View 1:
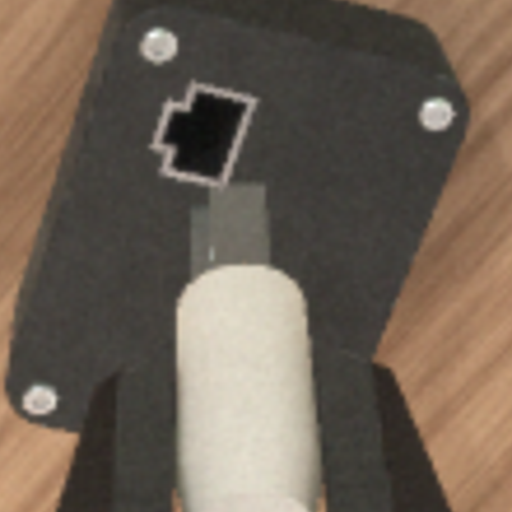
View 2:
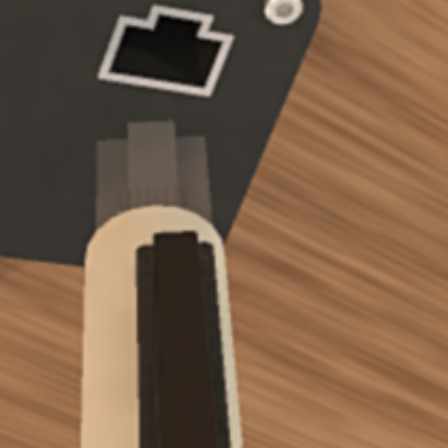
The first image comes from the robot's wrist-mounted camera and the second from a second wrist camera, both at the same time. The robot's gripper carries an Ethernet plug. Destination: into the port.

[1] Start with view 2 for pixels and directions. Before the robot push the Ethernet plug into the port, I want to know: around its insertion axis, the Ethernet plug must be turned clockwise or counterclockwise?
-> Clockwise

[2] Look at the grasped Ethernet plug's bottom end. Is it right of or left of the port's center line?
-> left

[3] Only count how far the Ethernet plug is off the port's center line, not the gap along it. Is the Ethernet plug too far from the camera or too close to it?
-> Too far from the camera, by 2.2 mm.

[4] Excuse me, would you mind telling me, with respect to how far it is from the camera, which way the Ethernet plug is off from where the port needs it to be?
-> Too far from the camera

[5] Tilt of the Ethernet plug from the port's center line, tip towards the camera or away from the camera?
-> away
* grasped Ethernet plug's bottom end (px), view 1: x=236, y=221
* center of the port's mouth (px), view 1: x=208, y=135
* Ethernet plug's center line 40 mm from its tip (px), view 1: x=250, y=496
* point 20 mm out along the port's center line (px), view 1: x=216, y=223
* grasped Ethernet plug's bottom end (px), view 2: x=151, y=161
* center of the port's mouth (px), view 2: x=165, y=56
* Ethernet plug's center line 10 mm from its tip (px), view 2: x=153, y=224
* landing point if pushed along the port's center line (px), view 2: x=136, y=78
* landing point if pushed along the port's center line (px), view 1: x=229, y=158
